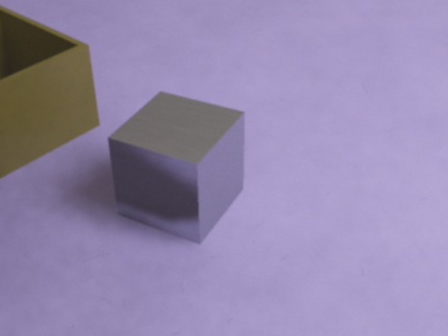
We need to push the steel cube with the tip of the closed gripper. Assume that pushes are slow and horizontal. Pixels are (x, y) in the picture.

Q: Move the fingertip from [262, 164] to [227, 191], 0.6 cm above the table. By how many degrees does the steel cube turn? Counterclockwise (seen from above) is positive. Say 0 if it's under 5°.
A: -22
